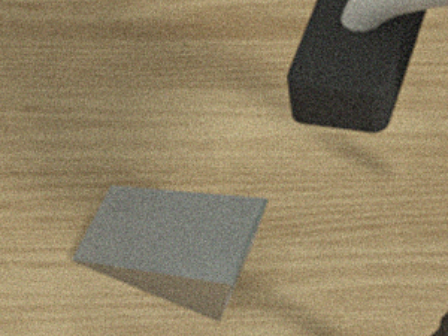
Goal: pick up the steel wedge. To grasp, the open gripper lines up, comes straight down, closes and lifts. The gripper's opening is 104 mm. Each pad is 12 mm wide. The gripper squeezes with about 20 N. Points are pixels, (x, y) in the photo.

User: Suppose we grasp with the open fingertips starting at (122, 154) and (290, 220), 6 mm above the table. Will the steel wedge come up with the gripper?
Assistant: No.
